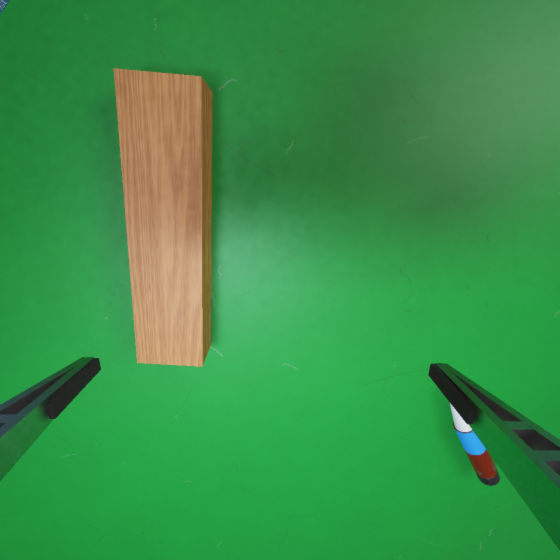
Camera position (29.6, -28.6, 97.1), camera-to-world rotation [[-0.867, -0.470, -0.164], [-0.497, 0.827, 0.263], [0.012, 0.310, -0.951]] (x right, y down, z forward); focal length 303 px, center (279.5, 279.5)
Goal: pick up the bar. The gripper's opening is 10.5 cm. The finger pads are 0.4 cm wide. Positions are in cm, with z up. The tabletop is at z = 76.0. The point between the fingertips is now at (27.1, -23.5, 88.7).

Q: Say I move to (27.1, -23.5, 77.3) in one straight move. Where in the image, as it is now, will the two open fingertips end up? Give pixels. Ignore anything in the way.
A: (193, 266) and (348, 270)

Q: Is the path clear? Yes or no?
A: No

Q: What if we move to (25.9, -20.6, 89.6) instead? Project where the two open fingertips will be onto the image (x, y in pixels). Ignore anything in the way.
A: (87, 464) and (413, 467)

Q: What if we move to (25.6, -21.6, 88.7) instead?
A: (122, 423) and (426, 427)

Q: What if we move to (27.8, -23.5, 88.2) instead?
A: (86, 345) and (404, 351)

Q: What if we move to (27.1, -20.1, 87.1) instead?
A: (92, 407) and (355, 410)
